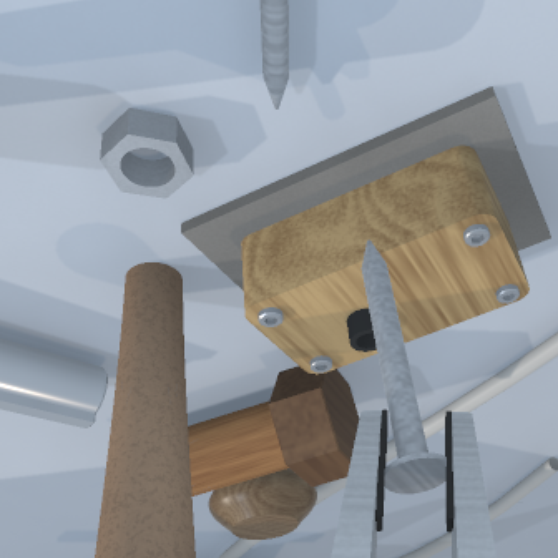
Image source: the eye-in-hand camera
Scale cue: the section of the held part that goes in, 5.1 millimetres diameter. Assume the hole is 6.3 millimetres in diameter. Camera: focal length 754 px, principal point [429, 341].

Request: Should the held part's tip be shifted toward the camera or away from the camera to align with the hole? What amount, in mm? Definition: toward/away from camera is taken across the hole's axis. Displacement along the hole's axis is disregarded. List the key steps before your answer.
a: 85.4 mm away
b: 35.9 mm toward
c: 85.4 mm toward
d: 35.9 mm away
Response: Tip at [368, 241], hole at [368, 340]
Gap along the axis ≈ 0.2 mm
Pushed straight in, it lands at [368, 240]
Its miss has a component of 98.3 px toward the camera
Scale that way ≈ 2.74 px/mm
Offset = 98.3 / 2.74 = 35.9 mm
Final answer: d
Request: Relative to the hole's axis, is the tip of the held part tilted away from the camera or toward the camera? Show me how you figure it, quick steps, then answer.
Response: Tip at [368, 241]
50 mm back along its center line: [412, 450]
If it were straight, that would be at [408, 463]
The difference has a component of 11.0 px toward the camera
At about 2.6 px/mm, that's 11.0 / 2.6 = 4.2 mm
Its tail end leans asin(4.2 / 50) = 5° that way, so its tip points away from the camera
Final answer: away
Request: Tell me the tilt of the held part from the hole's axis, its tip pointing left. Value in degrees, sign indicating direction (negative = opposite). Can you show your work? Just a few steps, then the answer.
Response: Tip at [368, 241]
50 mm back along its center line: [412, 450]
If it were straight, that would be at [408, 463]
The difference has a component of 5.5 px right
At about 6.07 px/mm, that's 5.5 / 6.07 = 0.9 mm
Its tail end leans asin(0.9 / 50) = 1° that way, so its tip points left
Final answer: +1
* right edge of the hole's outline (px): [381, 338]
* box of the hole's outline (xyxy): [355, 333, 381, 348]
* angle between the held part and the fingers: 13 degrees
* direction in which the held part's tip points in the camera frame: [-0.19, -0.76, 0.62]
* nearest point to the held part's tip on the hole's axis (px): [369, 341]
